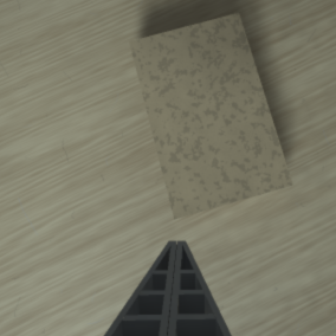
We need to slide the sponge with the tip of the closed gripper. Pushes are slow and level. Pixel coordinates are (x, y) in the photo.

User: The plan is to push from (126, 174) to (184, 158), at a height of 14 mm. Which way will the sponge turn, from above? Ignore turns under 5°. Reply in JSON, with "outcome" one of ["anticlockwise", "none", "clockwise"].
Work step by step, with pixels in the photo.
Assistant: In the photo, it goes mostly right.
The center of mass is at (207, 114).
The push's line passes below the center of mass.
Pushing right, below the center of mass, turns it counterclockwise.
Answer: {"outcome": "anticlockwise"}
